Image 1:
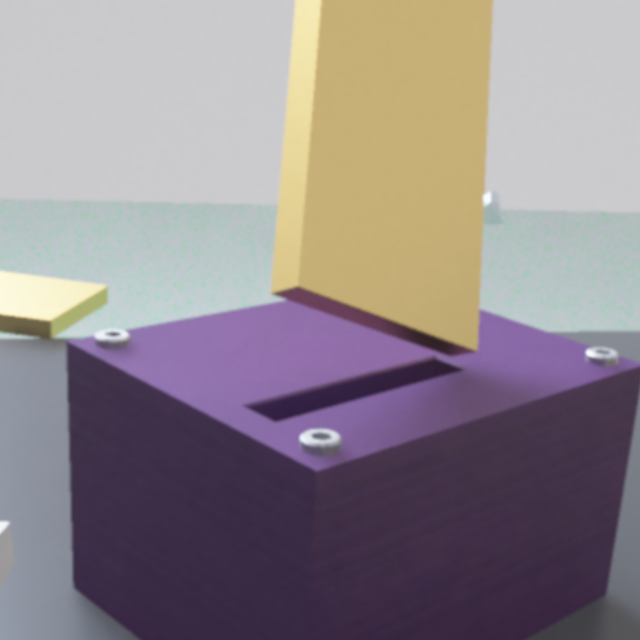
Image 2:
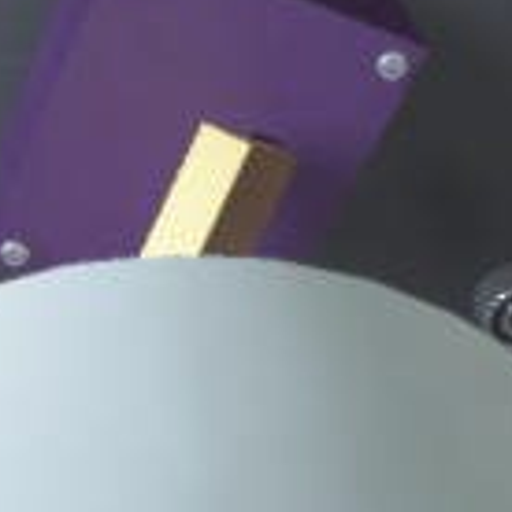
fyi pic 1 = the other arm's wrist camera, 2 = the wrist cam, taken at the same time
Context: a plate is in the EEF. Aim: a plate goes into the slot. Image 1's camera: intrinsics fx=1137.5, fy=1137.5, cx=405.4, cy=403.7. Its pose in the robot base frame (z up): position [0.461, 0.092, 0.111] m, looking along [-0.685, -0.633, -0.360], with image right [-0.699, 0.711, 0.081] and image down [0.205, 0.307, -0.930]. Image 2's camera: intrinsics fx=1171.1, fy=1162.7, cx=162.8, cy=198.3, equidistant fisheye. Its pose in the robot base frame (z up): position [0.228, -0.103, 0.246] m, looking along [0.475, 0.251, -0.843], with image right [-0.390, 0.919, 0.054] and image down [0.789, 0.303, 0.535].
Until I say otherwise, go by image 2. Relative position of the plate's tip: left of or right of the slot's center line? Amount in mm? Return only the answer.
right, 1.9 mm
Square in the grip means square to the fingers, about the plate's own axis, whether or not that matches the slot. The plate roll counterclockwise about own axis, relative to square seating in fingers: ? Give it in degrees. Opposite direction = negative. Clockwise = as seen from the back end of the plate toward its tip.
-27.0
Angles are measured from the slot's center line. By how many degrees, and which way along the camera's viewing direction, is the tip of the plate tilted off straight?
33.0° away from the camera
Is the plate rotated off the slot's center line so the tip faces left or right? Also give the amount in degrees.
right, 6.6°
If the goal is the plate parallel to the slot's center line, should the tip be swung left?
yes
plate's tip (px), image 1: (381, 325)
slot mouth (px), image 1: (363, 385)
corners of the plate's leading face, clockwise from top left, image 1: (270, 294), (297, 287), (477, 352), (450, 357)
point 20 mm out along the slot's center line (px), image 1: (372, 263)
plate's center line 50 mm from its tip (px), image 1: (399, 37)
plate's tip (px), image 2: (240, 243)
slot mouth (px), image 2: (226, 222)
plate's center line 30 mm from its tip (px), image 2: (222, 253)
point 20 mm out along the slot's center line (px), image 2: (237, 279)
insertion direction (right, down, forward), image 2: [-0.05, -0.53, 0.84]
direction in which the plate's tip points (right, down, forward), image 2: [0.17, -0.02, 0.99]
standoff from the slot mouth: 10.0 mm
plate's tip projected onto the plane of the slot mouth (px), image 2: (235, 216)
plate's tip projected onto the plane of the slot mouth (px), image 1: (376, 385)
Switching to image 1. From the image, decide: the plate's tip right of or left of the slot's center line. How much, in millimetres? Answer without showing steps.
right, 2.1 mm
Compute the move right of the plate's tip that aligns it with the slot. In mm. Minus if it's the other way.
-2.1
